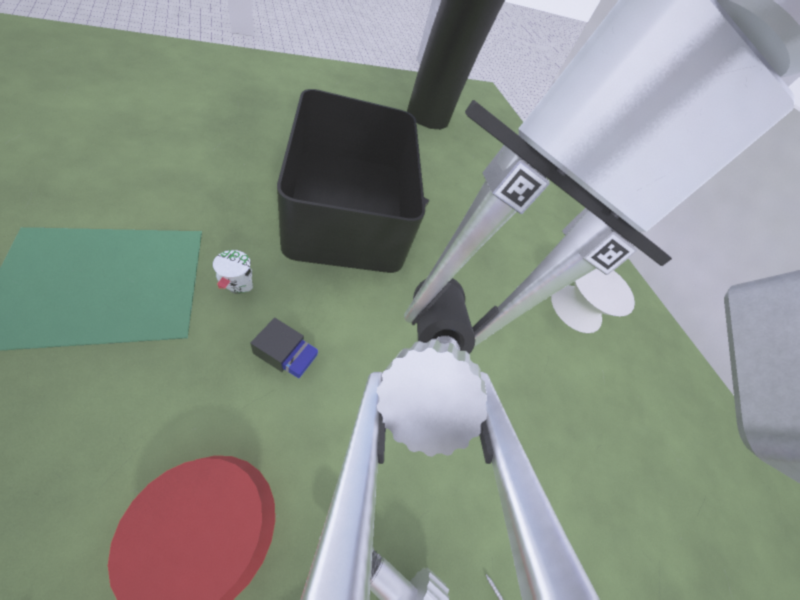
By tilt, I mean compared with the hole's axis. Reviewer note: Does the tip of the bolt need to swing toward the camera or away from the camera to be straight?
The tip needs to swing 28° toward the camera.

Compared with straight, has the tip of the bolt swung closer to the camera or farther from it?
farther

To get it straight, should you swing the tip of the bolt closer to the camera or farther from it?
closer

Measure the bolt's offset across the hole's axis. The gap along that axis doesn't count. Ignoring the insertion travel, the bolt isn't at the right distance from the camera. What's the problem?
It's too close to the camera.

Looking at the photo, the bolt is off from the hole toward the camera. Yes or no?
Yes

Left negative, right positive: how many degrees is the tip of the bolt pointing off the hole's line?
6°

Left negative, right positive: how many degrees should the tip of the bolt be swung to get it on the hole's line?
-6°

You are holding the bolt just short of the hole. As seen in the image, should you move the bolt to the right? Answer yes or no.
Yes

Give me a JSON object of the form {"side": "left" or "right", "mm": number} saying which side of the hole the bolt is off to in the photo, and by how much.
{"side": "left", "mm": 1.2}

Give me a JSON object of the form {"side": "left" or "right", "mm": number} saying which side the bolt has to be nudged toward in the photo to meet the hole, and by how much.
{"side": "right", "mm": 1.2}
